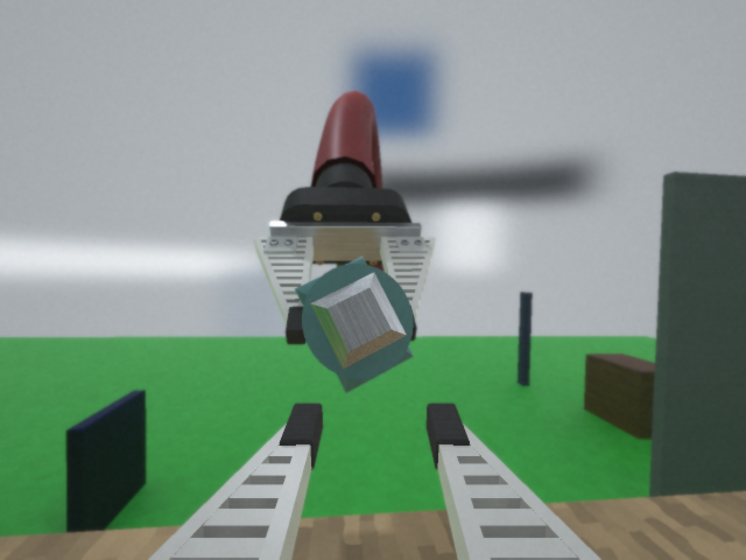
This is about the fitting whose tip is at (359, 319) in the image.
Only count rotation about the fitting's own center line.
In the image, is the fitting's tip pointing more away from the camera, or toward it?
Toward
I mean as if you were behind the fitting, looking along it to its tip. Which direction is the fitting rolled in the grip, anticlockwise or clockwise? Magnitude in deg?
Clockwise, 26°
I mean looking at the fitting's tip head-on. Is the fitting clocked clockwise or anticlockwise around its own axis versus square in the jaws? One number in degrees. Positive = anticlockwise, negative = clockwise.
26
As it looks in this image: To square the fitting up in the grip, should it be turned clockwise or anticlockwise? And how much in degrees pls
Clockwise, 26°
